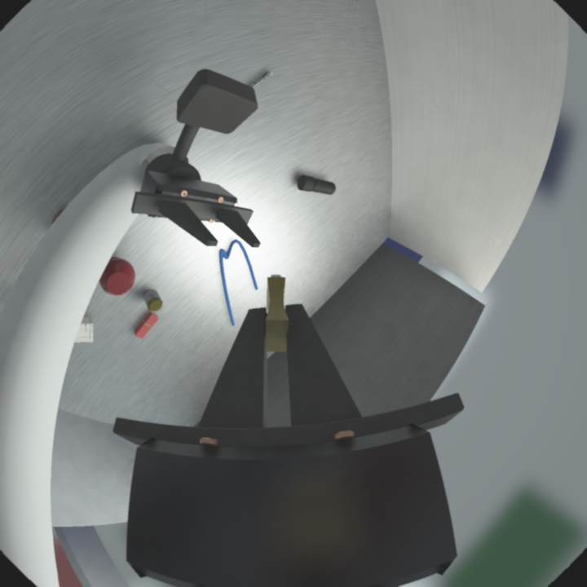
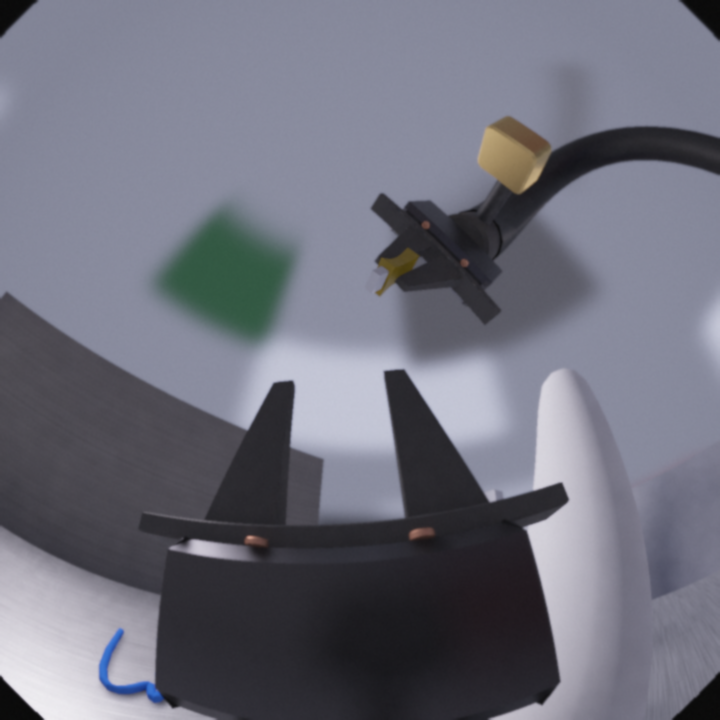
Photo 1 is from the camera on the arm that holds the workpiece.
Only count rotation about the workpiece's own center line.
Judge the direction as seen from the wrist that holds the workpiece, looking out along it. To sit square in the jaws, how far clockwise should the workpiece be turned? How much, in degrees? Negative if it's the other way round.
-10
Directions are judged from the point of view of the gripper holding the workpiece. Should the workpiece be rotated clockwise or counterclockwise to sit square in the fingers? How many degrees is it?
10° counterclockwise
